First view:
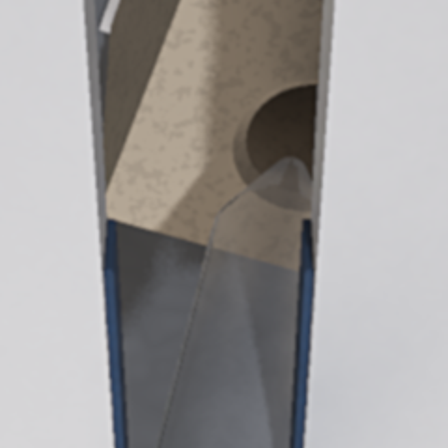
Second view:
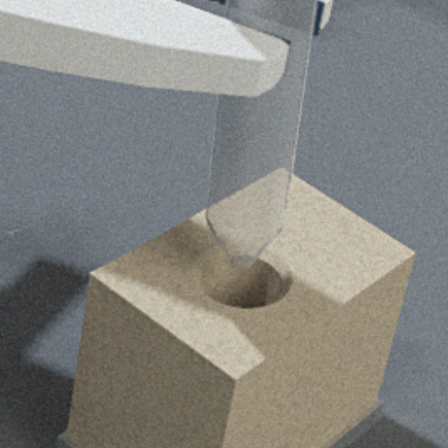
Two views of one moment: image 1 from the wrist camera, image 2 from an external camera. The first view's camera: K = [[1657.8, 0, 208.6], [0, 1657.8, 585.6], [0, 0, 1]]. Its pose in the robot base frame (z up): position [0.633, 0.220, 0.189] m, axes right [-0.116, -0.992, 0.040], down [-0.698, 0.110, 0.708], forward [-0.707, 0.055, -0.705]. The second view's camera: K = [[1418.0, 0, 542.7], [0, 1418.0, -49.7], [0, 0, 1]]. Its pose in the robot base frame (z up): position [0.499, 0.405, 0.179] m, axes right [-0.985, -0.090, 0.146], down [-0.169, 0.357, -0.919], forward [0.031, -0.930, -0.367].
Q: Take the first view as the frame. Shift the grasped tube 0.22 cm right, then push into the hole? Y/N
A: No. Swing the grasped tube's tail end 9° right, pivoting on its tip. Then make that move, and slide it straight in.
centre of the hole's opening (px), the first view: (311, 148)
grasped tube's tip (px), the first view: (290, 170)
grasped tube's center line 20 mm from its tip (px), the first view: (261, 303)
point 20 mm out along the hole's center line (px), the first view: (319, 281)
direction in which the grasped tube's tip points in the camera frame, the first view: [0.17, -0.77, 0.62]
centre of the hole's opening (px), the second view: (243, 274)
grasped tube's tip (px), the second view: (240, 264)
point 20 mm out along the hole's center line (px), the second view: (263, 174)
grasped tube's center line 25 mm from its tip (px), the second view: (253, 150)
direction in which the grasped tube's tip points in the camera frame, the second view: [-0.20, 0.80, 0.56]
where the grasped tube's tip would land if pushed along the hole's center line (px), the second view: (236, 282)
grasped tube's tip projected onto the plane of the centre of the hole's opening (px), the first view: (289, 146)
